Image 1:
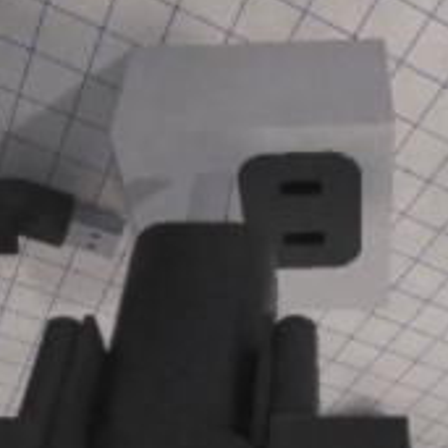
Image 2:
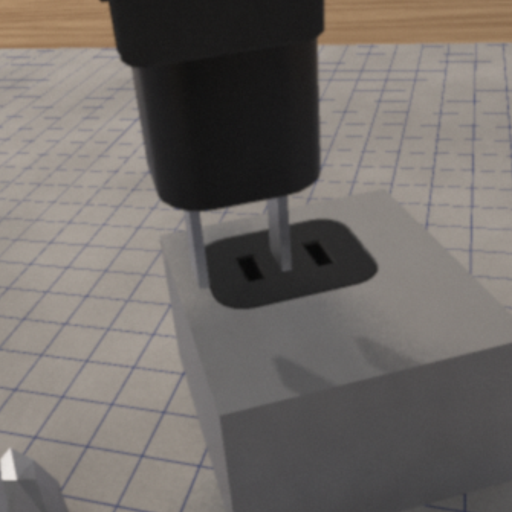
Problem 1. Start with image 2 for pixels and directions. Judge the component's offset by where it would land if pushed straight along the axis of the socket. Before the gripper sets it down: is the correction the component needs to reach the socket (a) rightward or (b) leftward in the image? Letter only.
a

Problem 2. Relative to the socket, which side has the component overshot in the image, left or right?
Left

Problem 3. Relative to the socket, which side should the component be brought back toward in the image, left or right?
Right

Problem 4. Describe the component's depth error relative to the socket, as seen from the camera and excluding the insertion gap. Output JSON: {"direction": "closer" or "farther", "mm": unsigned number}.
{"direction": "closer", "mm": 17}

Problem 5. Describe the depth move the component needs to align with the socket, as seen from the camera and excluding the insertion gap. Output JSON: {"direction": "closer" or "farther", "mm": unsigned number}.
{"direction": "farther", "mm": 17}
